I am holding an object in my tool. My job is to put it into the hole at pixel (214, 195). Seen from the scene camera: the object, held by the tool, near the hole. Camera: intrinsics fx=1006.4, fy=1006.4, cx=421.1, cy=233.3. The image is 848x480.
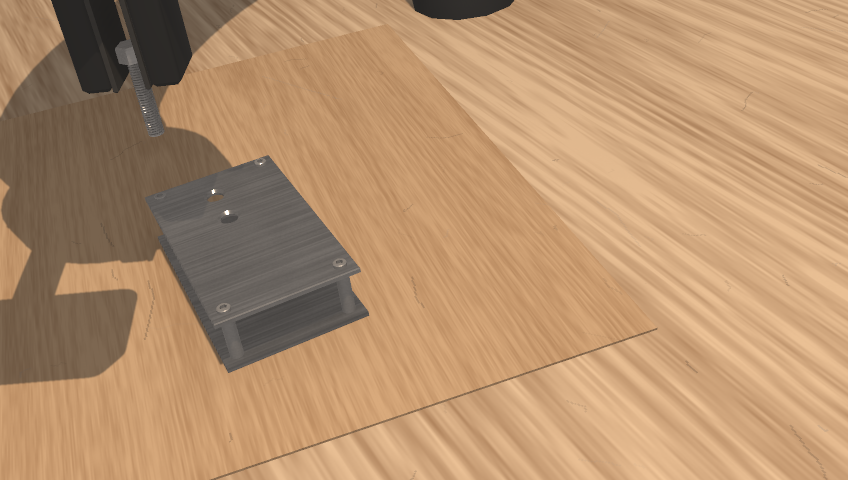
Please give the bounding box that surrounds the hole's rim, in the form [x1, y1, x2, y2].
[206, 190, 223, 200]
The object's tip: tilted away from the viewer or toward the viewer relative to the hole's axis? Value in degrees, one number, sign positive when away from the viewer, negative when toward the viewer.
-2
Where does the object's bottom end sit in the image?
(156, 133)
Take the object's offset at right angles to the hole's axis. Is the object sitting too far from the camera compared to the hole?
No
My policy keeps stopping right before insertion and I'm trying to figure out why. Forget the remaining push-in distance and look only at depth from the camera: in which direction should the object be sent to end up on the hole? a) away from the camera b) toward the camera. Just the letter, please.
a
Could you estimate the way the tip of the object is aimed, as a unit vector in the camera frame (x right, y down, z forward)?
[0.13, 0.83, 0.54]
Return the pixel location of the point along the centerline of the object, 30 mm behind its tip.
(133, 56)
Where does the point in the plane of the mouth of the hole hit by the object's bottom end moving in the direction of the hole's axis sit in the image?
(187, 233)
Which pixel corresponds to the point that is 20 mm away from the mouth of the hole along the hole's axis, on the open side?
(202, 153)
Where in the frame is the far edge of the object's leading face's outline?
(155, 130)
